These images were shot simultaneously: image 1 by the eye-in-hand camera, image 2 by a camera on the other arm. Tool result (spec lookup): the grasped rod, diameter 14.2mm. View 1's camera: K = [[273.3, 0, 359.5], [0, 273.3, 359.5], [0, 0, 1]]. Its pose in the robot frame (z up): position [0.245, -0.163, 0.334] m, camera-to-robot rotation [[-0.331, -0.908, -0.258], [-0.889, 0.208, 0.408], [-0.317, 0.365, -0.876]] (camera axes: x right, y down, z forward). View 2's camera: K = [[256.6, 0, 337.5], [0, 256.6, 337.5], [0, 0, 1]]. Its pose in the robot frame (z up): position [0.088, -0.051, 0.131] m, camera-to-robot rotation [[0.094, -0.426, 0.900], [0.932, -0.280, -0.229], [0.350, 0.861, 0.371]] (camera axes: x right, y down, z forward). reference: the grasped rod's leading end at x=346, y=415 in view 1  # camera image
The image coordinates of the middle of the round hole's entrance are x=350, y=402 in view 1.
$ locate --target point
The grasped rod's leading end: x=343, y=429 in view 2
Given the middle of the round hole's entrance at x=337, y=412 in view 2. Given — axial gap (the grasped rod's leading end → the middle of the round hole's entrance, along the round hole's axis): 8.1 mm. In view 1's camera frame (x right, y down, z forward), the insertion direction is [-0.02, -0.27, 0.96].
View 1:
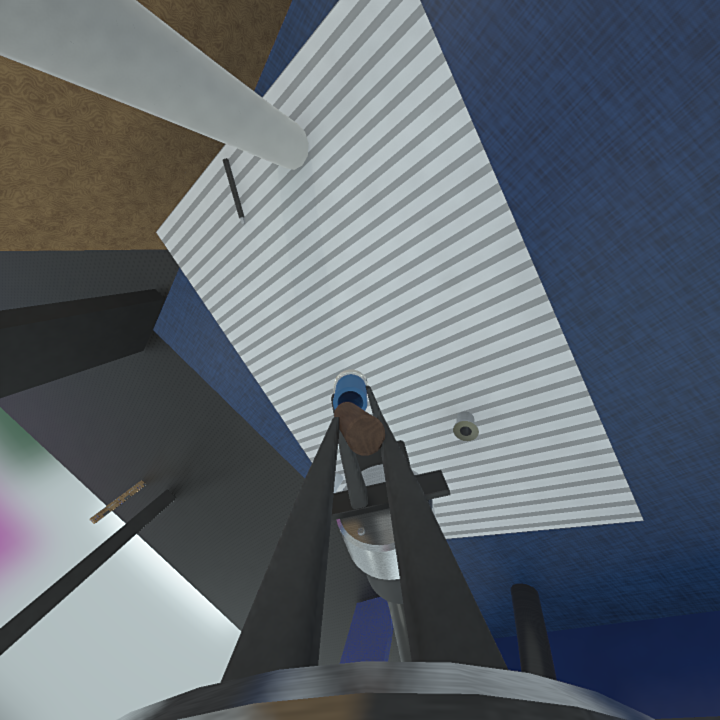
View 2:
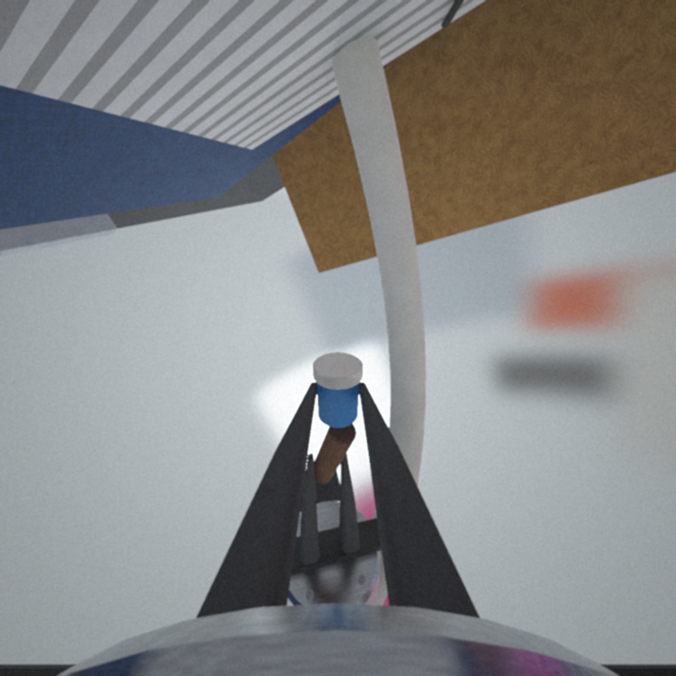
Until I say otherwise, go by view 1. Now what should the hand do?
Tilt the grasped rod's back end 8° left and 20° away from the camera, pivoting on its leading end. Move the grasped rod 1.6 mm right and 3.5 mm towards the camera. Then push it straight in.
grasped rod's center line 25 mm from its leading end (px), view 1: x=353, y=422
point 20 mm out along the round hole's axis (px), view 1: x=349, y=419
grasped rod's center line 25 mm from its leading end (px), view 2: x=332, y=452
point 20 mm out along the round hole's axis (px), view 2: x=337, y=442
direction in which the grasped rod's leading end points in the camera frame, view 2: [0.24, -0.73, -0.65]
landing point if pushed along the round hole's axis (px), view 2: x=343, y=417
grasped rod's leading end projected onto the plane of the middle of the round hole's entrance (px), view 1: x=347, y=408

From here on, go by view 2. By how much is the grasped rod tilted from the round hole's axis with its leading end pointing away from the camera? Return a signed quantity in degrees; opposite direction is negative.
-16
